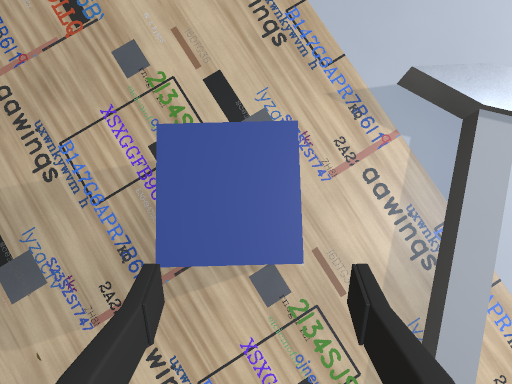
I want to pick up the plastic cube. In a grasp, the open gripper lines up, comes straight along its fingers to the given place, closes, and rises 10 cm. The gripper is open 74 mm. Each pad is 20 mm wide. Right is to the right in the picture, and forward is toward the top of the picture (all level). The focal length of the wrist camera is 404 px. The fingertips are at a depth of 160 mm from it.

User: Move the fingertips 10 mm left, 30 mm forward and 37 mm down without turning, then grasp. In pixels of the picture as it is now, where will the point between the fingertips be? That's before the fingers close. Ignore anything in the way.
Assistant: (235, 214)

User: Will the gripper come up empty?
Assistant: No

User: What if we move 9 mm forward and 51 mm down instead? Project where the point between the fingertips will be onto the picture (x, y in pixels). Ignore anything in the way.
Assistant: (255, 256)

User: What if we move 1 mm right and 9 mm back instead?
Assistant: (259, 305)

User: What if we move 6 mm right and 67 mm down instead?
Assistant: (266, 272)
